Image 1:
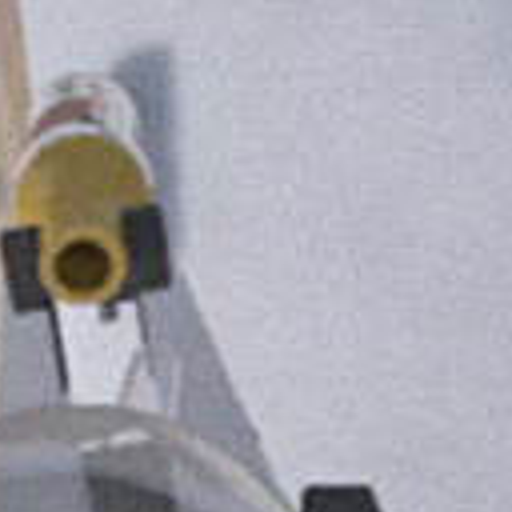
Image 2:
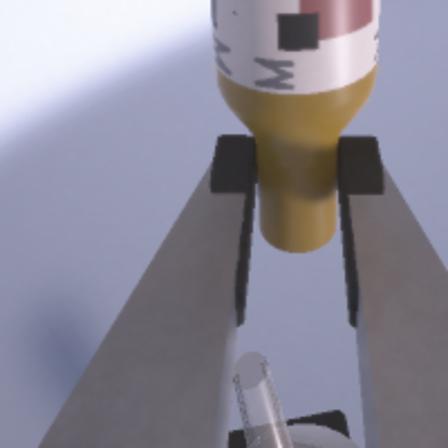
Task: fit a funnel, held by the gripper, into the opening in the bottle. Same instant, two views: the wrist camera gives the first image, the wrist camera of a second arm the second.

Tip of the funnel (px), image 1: [154, 365]
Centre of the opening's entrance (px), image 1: [82, 266]
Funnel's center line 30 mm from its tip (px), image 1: [128, 485]
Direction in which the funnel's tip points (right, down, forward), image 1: [0.15, -0.21, 0.97]
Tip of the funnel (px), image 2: [249, 369]
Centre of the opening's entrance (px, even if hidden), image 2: [297, 221]
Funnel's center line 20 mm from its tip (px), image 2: [268, 440]
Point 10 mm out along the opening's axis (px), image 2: [298, 263]
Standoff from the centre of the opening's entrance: 31.5 mm
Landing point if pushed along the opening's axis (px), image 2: [244, 239]
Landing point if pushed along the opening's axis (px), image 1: [142, 279]
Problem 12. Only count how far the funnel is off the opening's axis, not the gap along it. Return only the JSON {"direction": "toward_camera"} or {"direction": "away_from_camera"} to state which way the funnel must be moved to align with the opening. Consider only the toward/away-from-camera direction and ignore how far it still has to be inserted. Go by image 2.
{"direction": "away_from_camera"}
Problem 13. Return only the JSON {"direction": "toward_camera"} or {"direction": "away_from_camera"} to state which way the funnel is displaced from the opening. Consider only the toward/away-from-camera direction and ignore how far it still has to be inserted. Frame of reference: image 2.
{"direction": "toward_camera"}
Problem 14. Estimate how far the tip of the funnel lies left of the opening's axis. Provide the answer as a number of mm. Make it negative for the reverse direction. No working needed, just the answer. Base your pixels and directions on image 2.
10.3
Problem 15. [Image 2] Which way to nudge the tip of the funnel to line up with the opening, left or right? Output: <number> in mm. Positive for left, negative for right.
-10.3
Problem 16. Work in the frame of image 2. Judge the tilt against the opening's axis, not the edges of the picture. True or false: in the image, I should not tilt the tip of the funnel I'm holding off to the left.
True
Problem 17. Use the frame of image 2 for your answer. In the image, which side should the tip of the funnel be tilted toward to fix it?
Right
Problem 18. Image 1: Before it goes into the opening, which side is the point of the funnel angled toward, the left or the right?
It's angled toward the right.
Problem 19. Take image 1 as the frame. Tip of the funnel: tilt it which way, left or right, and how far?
10° to the left
